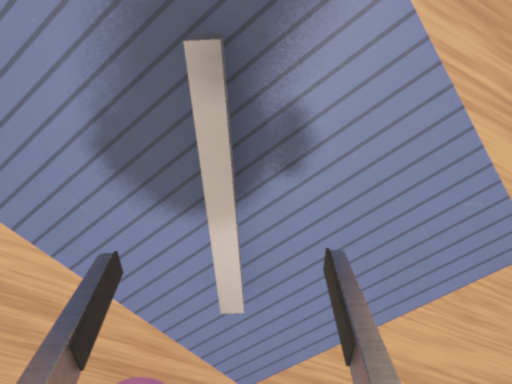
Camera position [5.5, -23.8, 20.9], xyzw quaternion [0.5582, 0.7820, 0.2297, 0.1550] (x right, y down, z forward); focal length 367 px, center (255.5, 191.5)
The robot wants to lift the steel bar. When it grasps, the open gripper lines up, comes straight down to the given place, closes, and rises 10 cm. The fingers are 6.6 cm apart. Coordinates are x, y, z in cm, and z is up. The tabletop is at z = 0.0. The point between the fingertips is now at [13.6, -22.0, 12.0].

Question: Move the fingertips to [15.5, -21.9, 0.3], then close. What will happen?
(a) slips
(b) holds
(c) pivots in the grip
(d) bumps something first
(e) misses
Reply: b

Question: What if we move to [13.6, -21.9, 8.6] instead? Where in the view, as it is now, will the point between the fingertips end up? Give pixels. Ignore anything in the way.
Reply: [230, 203]

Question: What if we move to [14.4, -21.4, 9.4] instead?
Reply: [235, 232]

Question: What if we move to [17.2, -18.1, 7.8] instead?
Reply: [282, 271]

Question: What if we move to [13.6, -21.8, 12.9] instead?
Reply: [227, 281]

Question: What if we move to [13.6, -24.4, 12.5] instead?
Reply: [145, 252]

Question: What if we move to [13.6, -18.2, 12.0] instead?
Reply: [328, 286]

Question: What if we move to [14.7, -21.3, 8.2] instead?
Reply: [236, 220]

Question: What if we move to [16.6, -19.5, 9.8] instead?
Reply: [260, 288]
